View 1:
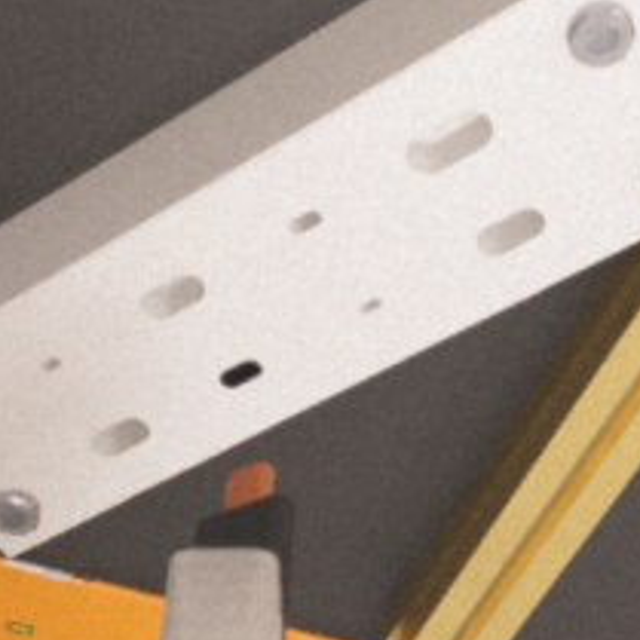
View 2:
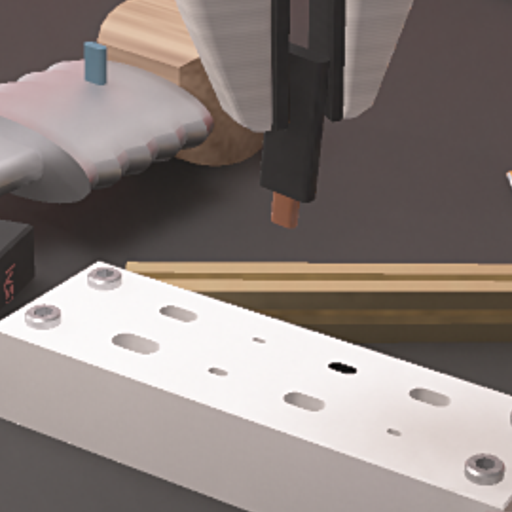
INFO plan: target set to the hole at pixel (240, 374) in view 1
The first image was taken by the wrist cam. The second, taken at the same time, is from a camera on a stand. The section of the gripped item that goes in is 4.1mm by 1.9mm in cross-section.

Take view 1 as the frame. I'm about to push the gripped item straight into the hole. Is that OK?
No. Tilt the gripped item's rear end 3 degrees right and 2 degrees towards the camera, pivoting on its leading end. Roll it 4 degrees counterclockwise, as seen from its rear end. Move the gripped item 1.3 mm left and 9.7 mm away from the camera. Then push it straight in.
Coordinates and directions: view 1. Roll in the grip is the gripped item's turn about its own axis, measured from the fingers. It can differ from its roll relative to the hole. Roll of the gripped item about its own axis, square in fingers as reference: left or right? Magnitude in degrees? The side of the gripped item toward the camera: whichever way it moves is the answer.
31 degrees left
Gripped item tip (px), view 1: (251, 474)
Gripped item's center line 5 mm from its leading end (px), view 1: (246, 518)
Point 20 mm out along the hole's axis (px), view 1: (233, 519)
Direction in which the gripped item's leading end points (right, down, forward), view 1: [0.07, -0.75, 0.66]
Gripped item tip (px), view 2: (284, 223)
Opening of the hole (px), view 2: (342, 368)
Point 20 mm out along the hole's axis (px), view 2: (349, 247)
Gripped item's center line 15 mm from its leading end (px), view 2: (293, 126)
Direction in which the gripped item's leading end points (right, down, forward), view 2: [-0.14, 0.90, 0.40]
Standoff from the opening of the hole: 24.7 mm
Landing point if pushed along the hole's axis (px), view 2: (277, 375)
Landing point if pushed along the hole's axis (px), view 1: (259, 292)
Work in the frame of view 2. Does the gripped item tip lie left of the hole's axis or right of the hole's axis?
Left
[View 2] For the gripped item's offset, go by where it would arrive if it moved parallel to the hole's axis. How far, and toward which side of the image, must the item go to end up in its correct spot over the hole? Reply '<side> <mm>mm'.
right 9.4mm
